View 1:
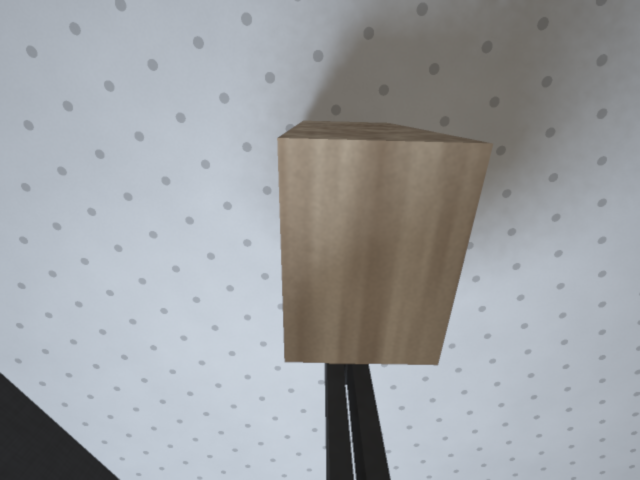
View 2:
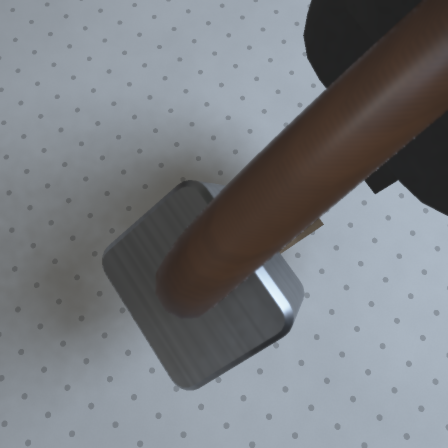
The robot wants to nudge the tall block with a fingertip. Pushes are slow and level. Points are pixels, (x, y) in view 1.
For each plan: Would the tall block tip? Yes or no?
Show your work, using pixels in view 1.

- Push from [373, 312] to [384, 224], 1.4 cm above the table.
Center of mass: [351, 208]
The push is 1.4 cm up, and the edge of the base is 2.5 cm past the center of mass.
Tipping takes table friction over about 1.8, and most tables have less.
Answer: No
